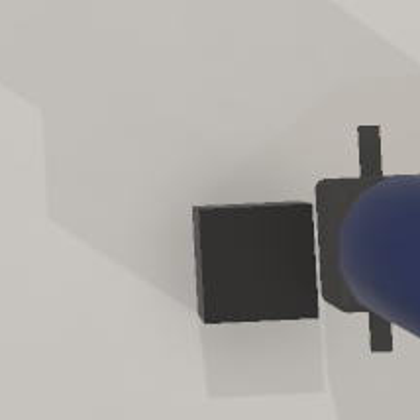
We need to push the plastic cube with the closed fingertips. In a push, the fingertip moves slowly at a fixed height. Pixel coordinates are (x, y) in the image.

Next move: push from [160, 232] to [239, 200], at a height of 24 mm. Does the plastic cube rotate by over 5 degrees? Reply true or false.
true

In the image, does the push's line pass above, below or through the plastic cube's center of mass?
Above it

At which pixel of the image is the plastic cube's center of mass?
[253, 260]

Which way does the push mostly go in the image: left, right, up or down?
right
